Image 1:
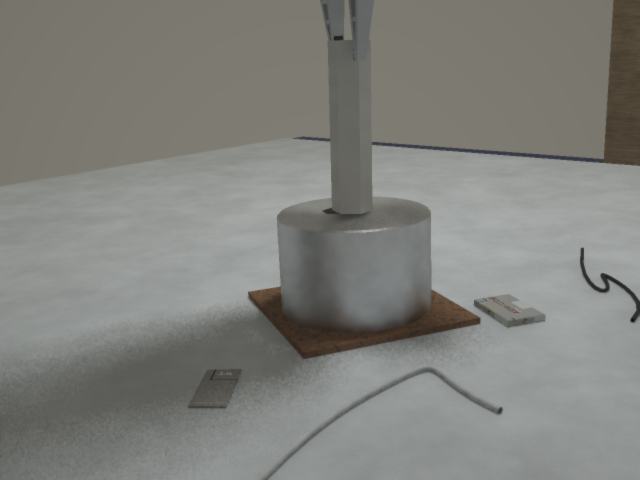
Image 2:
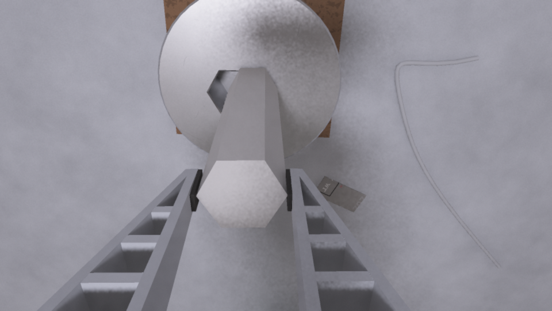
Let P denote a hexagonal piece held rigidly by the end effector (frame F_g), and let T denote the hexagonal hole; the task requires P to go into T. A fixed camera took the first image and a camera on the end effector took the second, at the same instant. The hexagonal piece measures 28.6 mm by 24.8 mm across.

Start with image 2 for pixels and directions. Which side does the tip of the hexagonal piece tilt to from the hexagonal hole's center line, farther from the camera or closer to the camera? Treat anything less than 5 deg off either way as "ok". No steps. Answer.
ok
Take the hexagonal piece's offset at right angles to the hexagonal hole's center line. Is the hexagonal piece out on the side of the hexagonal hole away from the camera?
No
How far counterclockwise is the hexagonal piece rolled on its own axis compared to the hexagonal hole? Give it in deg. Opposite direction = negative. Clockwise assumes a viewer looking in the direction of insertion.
2
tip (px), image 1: [352, 209]
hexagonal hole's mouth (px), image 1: [341, 209]
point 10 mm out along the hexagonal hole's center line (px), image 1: [340, 196]
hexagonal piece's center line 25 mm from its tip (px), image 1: [351, 174]
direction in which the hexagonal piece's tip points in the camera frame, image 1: [0.03, 0.96, 0.26]
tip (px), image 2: [253, 88]
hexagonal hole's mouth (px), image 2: [232, 92]
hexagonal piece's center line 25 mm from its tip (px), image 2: [251, 102]
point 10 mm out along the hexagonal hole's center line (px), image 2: [231, 98]
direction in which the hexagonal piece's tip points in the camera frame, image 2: [-0.02, -0.46, 0.89]
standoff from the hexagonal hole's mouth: 2 mm
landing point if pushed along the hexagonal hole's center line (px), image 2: [253, 87]
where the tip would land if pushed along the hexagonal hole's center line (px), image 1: [352, 212]
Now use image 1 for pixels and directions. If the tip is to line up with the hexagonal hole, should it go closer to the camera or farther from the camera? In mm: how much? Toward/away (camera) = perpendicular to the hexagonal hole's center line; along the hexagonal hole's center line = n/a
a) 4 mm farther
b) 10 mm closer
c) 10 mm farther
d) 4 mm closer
c
